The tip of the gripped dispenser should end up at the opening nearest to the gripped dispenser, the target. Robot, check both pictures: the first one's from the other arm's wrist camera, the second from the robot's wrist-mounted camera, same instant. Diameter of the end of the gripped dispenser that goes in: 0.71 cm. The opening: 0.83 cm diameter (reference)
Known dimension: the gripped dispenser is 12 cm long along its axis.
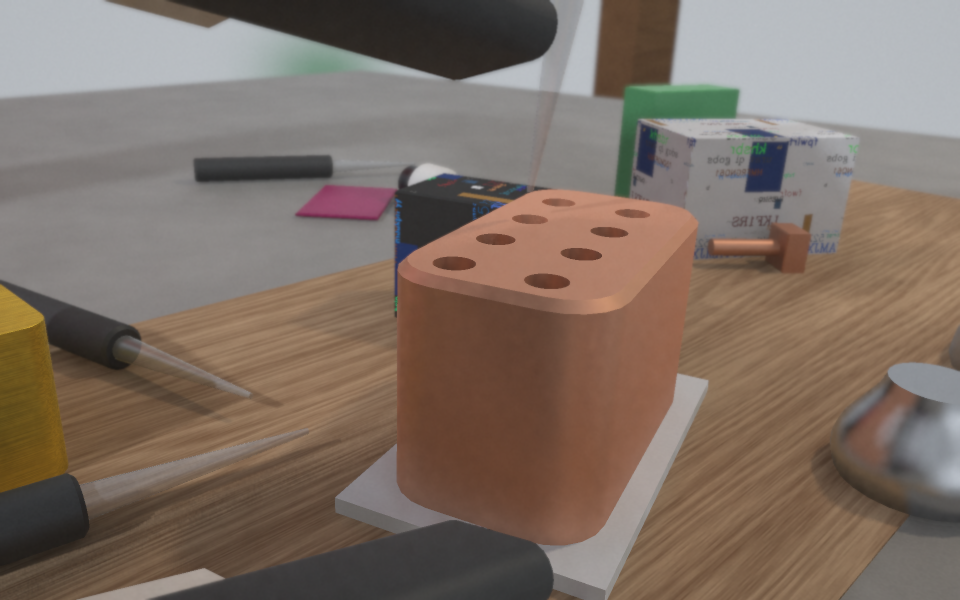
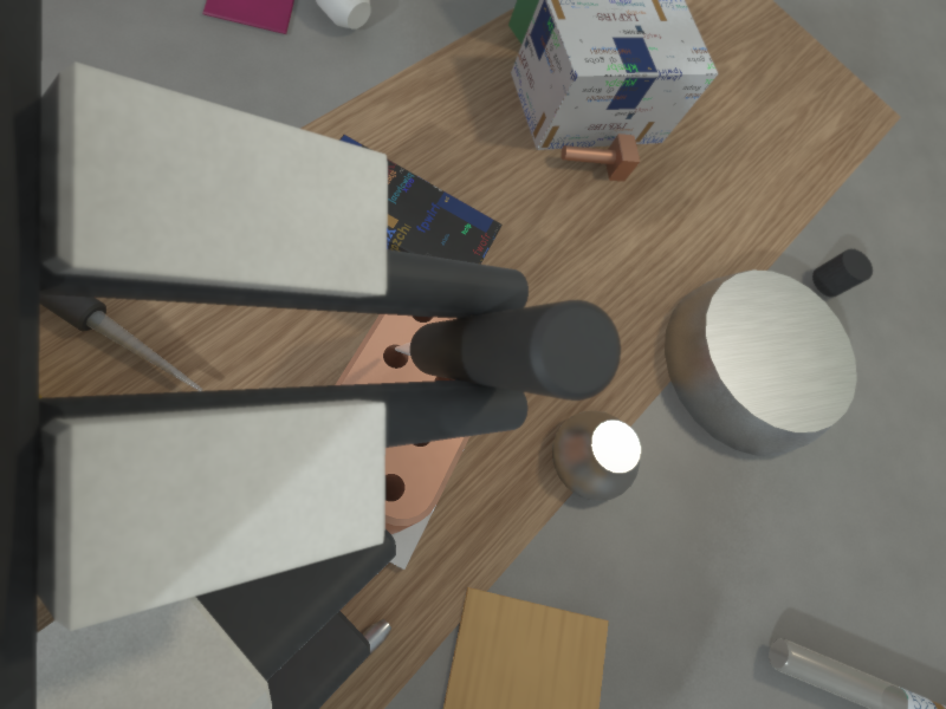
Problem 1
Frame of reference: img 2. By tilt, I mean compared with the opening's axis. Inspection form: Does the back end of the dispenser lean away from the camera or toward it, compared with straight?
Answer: The back end leans 18° toward the camera.
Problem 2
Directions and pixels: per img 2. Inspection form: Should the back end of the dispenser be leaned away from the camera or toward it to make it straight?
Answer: The back end should be leaned 18° away from the camera.
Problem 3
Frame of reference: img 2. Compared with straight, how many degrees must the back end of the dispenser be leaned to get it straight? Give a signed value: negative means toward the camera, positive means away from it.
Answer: +18°
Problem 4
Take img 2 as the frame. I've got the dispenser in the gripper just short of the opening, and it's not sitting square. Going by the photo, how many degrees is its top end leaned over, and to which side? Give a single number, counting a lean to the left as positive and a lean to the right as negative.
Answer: -10°
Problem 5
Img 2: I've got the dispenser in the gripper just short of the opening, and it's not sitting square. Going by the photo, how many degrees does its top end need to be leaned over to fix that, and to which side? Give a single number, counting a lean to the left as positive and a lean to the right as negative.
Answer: 10°
